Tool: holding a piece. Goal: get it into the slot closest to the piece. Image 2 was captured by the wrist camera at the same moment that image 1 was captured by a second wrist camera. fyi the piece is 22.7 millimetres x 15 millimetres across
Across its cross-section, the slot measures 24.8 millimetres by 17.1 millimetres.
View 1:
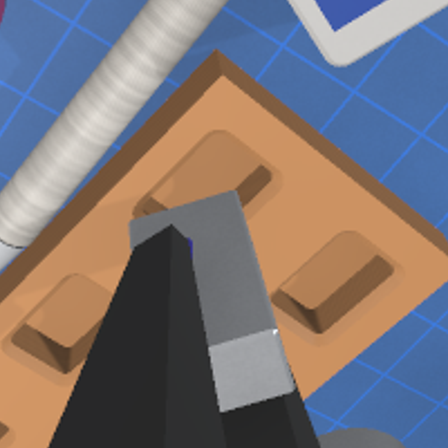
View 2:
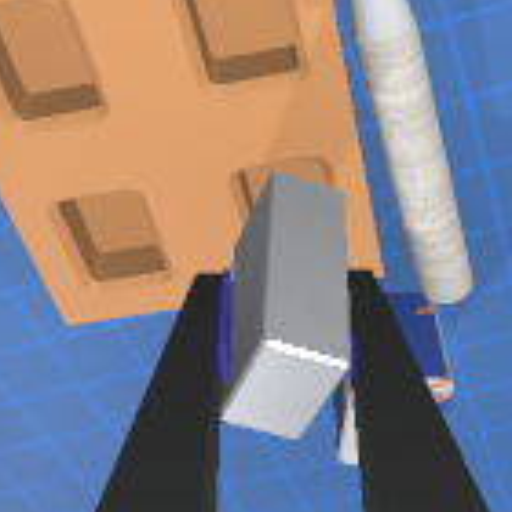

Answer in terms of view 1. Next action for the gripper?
Tilt the piece's rear end 2.7 degrees to the left and 2.8 degrees toward the viewer, pivoting on its tip. Twist it 32.3 degrees anticlockwise, as seen from its rear end. Shift the piece 4.4 mm to the right and 3.2 mm toward the viewer. Then slide it straight in.

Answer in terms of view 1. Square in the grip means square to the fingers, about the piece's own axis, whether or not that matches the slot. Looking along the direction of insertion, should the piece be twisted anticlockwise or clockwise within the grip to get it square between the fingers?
anticlockwise

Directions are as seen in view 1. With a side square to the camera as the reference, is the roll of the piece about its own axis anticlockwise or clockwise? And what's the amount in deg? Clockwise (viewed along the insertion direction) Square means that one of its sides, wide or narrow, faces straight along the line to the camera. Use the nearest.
anticlockwise, 6.6 degrees
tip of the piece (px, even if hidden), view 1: (191, 231)
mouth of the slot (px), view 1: (207, 197)
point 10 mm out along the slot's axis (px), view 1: (212, 224)
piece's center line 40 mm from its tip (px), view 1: (220, 378)
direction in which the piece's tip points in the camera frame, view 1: [-0.11, -0.48, 0.87]
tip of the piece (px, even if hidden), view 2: (288, 218)
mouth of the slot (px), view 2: (289, 214)
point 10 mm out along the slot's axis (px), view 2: (291, 249)
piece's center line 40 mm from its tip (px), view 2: (282, 390)
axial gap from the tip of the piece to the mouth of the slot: 6.7 mm
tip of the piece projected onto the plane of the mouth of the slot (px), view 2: (287, 195)
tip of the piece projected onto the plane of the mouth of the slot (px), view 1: (188, 213)

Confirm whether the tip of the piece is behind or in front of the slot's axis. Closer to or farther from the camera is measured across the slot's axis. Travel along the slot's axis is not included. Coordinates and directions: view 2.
in front

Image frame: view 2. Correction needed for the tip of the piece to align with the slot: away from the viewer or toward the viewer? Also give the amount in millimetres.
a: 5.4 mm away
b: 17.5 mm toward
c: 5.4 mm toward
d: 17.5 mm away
a
